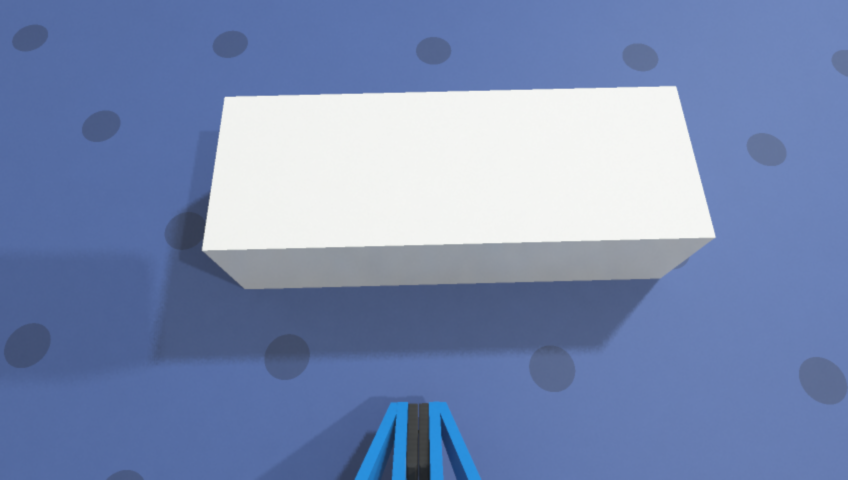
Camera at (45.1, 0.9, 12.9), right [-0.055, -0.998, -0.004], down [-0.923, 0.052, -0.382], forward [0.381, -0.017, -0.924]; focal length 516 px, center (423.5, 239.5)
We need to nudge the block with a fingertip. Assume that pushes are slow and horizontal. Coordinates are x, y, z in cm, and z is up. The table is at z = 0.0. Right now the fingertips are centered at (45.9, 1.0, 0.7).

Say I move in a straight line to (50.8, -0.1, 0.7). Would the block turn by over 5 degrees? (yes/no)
no
